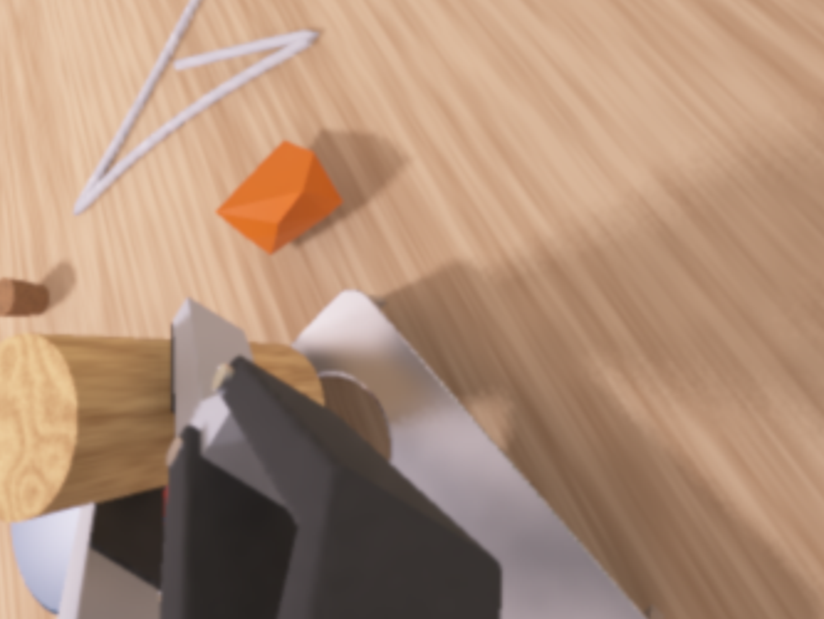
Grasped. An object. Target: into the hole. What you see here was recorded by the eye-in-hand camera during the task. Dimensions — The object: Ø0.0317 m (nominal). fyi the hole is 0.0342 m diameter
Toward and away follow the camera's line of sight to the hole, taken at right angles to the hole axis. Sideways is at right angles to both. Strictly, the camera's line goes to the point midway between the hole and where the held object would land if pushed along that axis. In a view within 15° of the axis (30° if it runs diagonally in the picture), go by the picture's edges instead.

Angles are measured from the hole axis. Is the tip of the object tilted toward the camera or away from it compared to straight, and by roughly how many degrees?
Away from the camera, 2°
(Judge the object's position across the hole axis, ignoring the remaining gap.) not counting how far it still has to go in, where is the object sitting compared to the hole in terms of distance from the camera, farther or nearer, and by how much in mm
farther, 12.4 mm
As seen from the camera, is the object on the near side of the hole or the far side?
far
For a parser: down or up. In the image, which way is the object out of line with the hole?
up
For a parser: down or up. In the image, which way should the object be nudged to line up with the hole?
down
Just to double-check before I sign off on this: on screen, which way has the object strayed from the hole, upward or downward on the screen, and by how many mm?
Upward, 13.3 mm
